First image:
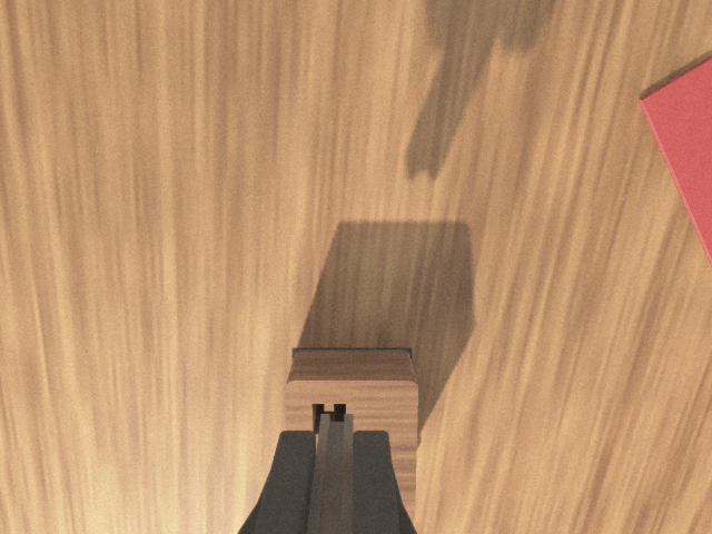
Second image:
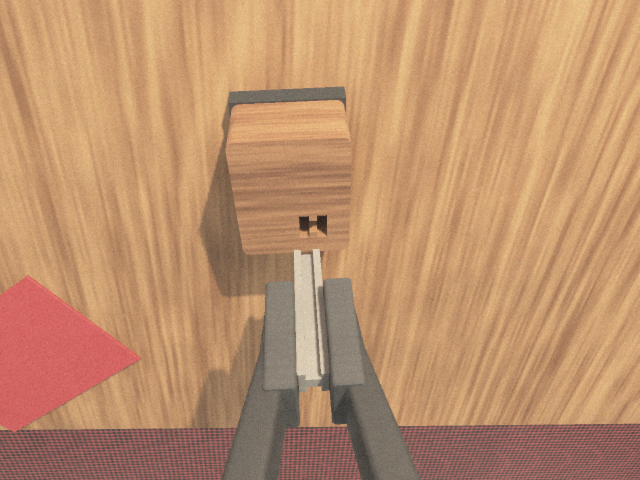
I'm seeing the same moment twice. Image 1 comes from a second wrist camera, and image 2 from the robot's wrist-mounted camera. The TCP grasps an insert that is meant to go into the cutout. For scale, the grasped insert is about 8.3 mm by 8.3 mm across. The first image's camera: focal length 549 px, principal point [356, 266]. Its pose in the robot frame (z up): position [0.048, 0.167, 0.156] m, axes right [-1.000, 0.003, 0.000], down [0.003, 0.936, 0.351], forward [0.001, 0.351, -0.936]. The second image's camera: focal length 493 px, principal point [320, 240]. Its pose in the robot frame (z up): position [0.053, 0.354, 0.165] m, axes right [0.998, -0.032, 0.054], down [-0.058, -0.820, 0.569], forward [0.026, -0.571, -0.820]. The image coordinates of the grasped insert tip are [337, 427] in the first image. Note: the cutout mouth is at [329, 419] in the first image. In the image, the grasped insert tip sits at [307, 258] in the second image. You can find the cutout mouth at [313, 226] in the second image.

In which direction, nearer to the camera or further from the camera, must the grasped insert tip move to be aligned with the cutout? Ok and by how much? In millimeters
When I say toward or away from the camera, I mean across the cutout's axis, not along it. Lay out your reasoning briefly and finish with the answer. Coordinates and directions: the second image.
The second image: tip at [307, 258], cutout at [313, 226]
The first image: tip at [337, 427], cutout at [329, 419]
Let g be the gap along the axis, d the offset away from the second image's camera, and s the offset to the right in the second image
s ≈ -2.7 mm
In the second image it looks 10.2 mm out along the axis: 0.66 g + 0.75 d + 0.01 s = 10.2
In the first image it looks 1.9 mm out along the axis: 0.47 g - 0.88 d + 0.1 s = 1.9
Solving: g = 11.4 mm, d = 3.6 mm
Final answer: nearer, 3.6 mm

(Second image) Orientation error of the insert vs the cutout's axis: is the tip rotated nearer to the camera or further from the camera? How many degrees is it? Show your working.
Tip at [307, 258]
30 mm back along its center line: [311, 331]
If it were straight, that would be at [311, 333]
The difference has a component of 1.8 px nearer to the camera
At about 2.15 px/mm, that's 1.8 / 2.15 = 0.8 mm
Its tail end leans asin(0.8 / 30) = 2° that way, so its tip points further from the camera
Final answer: further, 2°

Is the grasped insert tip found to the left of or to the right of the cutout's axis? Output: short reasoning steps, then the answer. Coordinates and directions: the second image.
Tip at [307, 258], cutout at [313, 226]
Gap along the axis ≈ 11.4 mm
Pushed straight in, it lands at [305, 235]
Its miss has a component of 7.9 px to the left
Scale that way ≈ 2.92 px/mm
Offset = 7.9 / 2.92 = 2.7 mm
Final answer: left

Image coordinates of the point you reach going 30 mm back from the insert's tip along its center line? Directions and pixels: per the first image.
[332, 503]

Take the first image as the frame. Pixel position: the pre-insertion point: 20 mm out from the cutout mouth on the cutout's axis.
[325, 458]

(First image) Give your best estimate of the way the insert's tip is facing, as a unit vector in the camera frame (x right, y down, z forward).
[0.00, -0.24, 0.97]

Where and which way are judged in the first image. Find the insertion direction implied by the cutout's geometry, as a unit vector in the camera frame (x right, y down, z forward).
[0.00, -0.22, 0.98]

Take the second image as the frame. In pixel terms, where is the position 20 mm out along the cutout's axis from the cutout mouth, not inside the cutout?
[316, 269]

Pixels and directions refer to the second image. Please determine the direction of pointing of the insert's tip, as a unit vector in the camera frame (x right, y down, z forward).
[-0.06, -0.66, 0.75]

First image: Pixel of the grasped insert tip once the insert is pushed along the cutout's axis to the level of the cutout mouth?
[338, 407]
